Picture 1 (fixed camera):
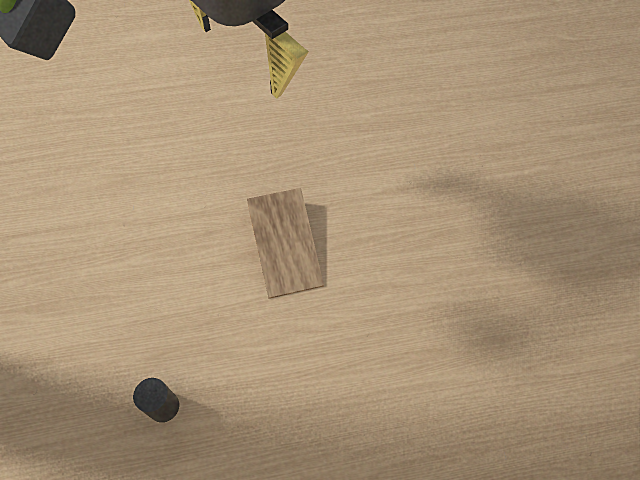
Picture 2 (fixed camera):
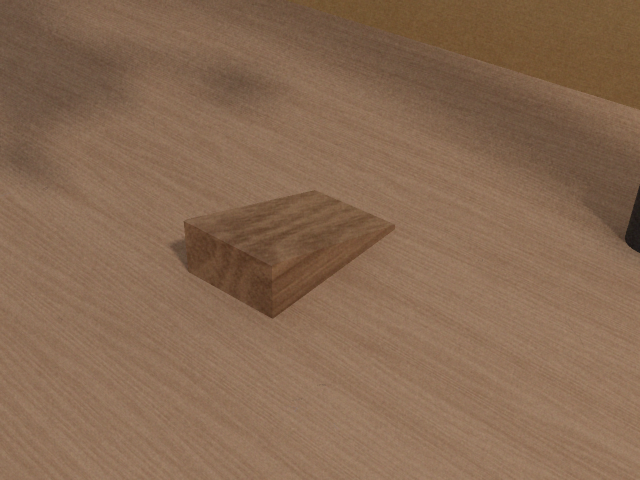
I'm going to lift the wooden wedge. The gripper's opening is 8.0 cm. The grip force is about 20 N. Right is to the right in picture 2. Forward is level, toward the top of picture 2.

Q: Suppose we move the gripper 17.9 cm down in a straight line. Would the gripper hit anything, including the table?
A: Yes
